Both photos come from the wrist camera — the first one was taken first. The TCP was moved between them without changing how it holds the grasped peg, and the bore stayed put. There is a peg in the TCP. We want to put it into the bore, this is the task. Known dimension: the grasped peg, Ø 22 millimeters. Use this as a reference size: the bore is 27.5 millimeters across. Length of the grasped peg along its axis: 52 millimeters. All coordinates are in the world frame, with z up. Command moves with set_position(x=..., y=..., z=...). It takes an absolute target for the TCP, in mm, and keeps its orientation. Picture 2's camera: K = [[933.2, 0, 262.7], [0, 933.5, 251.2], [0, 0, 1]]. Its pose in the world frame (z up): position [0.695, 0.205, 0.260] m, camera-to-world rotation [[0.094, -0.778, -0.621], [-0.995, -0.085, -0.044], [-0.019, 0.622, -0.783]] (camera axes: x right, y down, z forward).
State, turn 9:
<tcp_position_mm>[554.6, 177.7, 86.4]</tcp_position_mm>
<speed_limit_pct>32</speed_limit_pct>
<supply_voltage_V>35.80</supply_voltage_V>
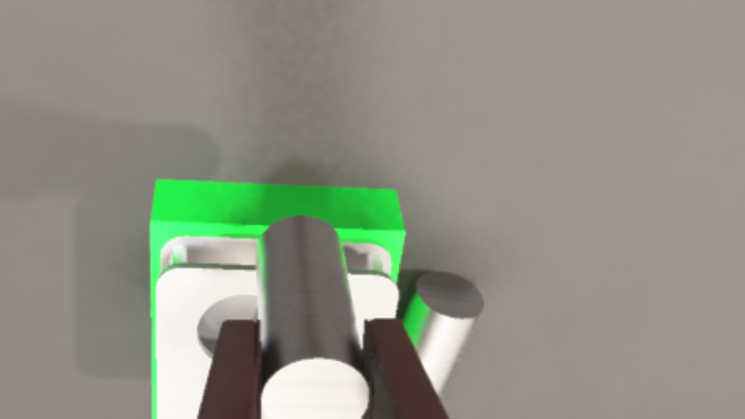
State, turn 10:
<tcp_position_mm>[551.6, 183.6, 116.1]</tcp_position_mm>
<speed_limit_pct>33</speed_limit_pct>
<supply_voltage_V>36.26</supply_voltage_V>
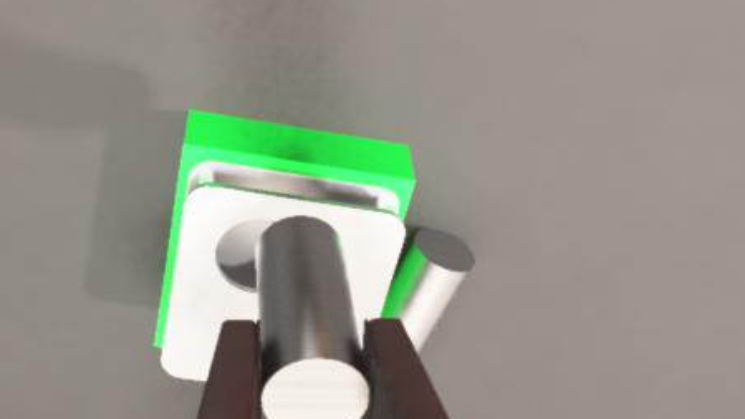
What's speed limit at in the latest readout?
33%
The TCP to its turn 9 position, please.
set_position(x=554.6, y=177.7, z=86.4)
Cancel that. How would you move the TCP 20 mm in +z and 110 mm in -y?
set_position(x=551.6, y=73.6, z=136.1)
